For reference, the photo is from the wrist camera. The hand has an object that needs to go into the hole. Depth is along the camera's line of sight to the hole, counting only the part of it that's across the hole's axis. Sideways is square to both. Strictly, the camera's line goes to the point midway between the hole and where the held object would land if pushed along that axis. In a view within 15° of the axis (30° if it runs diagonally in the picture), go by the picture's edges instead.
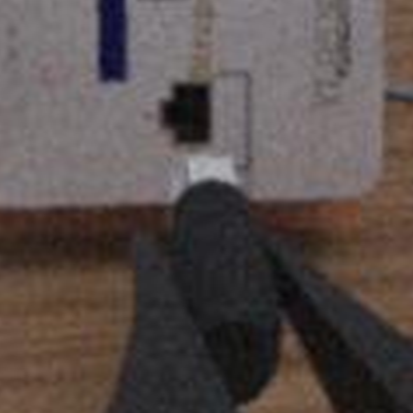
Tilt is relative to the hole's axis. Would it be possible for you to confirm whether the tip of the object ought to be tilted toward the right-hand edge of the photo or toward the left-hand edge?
It ought to be tilted toward the left-hand edge.
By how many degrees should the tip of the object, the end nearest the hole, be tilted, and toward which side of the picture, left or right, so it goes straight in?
5.0° to the left
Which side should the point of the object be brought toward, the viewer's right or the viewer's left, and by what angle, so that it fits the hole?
The viewer's left, 5.0°
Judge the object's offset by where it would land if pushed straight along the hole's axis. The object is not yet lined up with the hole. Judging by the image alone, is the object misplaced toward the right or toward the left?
Toward the left
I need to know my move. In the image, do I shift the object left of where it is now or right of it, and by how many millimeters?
Right of it, 3 mm
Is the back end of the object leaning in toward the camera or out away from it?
toward
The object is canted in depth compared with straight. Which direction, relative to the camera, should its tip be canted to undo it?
Toward the camera
